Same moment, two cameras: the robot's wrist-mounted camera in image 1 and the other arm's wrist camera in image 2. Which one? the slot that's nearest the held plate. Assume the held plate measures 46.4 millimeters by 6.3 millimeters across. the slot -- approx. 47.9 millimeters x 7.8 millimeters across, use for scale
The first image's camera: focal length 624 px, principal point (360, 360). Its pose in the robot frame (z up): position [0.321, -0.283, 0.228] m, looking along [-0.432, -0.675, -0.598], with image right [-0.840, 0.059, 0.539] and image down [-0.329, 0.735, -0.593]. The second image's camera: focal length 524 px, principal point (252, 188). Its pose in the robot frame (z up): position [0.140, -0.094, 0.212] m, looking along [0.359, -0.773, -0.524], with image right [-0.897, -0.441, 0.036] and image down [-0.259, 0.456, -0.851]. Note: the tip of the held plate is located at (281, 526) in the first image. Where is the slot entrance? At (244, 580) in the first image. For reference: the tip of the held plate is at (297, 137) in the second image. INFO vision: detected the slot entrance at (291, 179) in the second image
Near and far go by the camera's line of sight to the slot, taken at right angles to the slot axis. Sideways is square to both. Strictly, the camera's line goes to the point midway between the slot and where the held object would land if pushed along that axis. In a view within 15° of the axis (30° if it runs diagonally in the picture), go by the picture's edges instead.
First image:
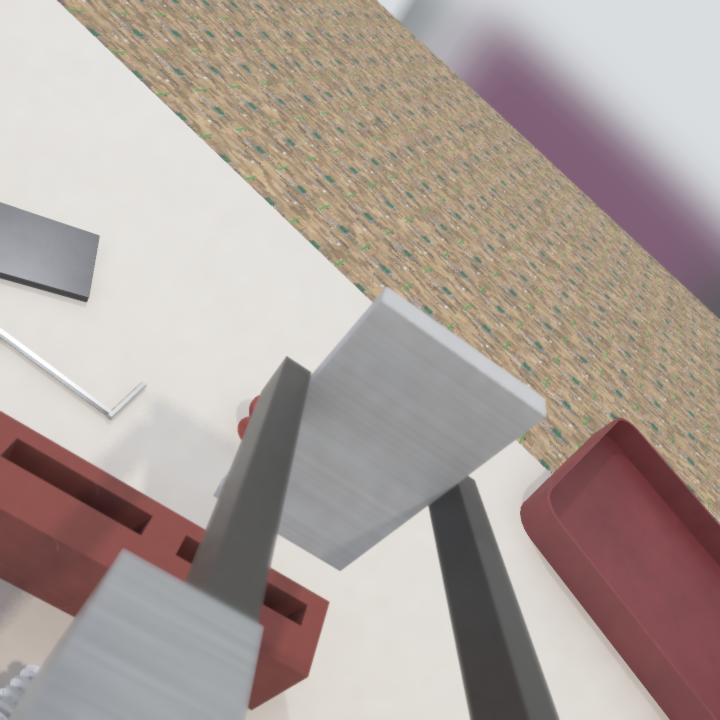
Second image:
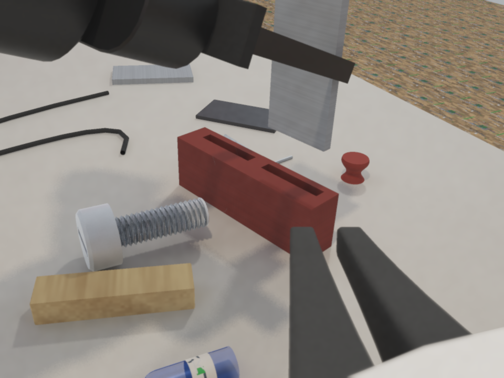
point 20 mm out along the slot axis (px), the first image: (271, 556)
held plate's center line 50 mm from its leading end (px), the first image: (369, 444)
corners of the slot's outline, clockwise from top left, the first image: (186, 535), (307, 604), (301, 625), (175, 554)
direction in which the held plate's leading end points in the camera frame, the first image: [-0.54, 0.59, 0.60]
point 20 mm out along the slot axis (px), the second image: (293, 151)
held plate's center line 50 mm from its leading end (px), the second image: (305, 59)
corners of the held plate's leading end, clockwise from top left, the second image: (267, 127), (274, 124), (330, 148), (323, 152)
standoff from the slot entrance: 26.9 mm
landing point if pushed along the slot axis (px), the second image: (294, 174)
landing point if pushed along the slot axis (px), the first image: (243, 561)
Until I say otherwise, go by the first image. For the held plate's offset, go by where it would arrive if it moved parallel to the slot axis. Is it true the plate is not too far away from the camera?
No
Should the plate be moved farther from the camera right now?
No
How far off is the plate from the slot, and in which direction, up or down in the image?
4.8 mm up
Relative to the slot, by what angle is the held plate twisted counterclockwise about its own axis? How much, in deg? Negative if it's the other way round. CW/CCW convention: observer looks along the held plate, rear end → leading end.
0
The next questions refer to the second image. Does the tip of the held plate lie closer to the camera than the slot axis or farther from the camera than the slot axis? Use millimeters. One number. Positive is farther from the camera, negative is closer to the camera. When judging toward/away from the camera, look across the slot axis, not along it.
6.4
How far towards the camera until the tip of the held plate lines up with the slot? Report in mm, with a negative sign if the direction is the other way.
6.4
